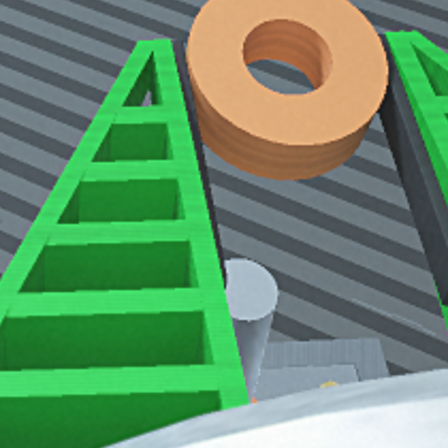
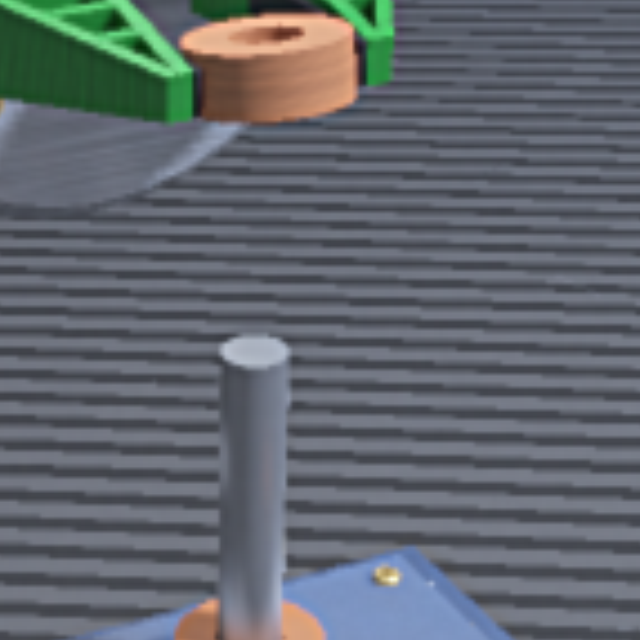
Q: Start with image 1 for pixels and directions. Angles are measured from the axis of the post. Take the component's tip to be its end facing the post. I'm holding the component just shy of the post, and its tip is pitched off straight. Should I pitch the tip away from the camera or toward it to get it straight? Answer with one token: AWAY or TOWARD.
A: TOWARD
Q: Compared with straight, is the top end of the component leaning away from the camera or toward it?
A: Toward
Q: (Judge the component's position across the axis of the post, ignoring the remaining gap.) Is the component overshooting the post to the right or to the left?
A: left
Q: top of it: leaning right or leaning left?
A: right
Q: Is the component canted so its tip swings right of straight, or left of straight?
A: Left
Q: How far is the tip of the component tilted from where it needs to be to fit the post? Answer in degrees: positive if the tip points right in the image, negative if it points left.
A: -3.8°
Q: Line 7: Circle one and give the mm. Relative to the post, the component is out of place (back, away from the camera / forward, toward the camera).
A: Back, away from the camera, 2.9 mm
